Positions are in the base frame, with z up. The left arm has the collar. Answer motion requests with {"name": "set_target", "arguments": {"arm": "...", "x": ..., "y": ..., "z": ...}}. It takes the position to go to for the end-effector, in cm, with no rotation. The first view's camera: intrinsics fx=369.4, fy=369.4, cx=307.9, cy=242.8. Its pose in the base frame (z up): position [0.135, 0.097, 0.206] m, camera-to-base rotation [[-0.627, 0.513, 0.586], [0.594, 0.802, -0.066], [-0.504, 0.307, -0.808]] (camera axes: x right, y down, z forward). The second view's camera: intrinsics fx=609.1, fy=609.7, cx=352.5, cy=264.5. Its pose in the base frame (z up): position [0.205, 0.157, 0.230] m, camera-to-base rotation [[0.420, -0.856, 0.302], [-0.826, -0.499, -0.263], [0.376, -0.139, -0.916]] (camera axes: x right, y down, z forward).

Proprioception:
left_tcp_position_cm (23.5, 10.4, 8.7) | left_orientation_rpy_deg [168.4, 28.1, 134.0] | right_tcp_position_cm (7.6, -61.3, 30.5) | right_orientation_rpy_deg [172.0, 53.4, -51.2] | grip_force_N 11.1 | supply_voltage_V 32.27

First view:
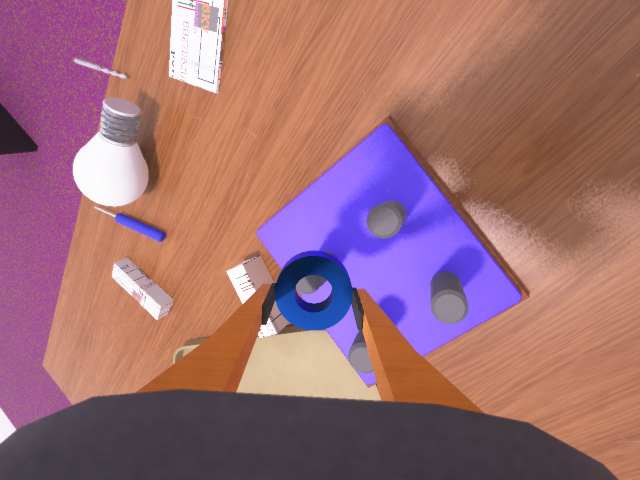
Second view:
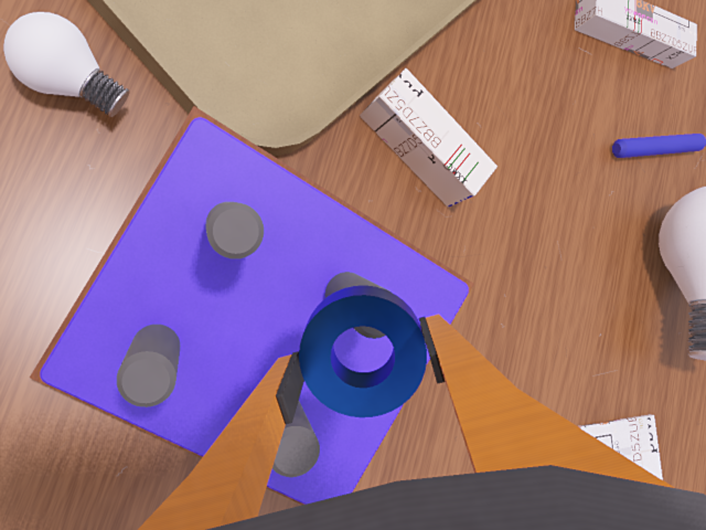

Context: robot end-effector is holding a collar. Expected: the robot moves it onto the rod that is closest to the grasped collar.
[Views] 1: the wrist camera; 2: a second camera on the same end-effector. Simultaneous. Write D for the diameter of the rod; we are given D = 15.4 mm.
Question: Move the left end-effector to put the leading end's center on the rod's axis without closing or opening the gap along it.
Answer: {"name": "set_target", "arguments": {"arm": "left", "x": 24.3, "y": 10.0, "z": 8.9}}

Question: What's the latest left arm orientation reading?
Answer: [168.4, 28.1, 134.0]

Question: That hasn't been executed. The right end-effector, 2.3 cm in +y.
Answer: {"name": "set_target", "arguments": {"arm": "right", "x": 7.6, "y": -59.0, "z": 30.5}}
